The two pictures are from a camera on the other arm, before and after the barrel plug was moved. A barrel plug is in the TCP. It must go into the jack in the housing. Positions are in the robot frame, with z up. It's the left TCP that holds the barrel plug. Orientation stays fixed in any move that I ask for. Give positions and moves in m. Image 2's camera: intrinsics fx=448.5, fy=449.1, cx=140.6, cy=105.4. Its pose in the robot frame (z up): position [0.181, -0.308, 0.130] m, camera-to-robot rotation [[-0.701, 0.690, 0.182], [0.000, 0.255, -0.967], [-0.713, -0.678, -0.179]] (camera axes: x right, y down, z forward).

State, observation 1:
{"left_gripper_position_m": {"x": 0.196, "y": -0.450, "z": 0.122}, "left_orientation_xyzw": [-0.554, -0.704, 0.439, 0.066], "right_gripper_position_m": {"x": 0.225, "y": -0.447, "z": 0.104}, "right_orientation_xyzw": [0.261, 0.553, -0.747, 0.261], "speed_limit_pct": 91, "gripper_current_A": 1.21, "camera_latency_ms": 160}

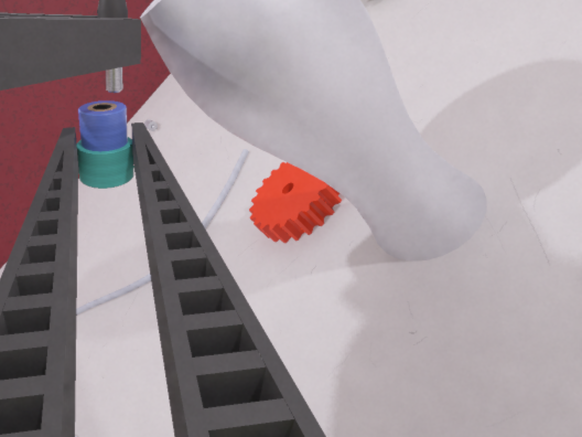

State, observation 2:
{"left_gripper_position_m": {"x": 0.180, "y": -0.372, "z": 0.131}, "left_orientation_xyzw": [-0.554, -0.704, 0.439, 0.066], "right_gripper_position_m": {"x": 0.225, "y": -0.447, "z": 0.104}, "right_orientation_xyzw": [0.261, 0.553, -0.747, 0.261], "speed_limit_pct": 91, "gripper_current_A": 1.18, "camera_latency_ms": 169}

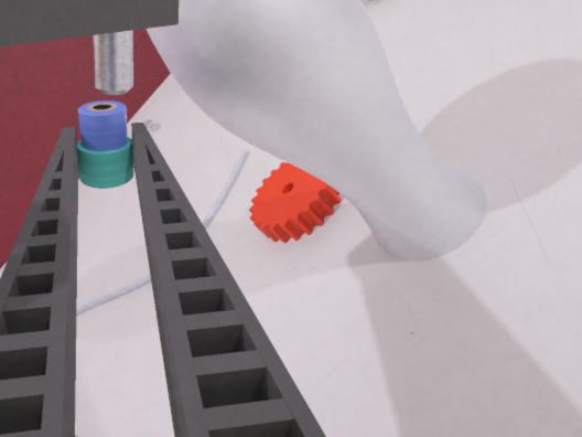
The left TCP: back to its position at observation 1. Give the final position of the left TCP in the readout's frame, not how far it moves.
{"x": 0.196, "y": -0.450, "z": 0.122}
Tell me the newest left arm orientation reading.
[-0.554, -0.704, 0.439, 0.066]
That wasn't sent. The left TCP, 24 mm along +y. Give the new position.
{"x": 0.180, "y": -0.348, "z": 0.131}
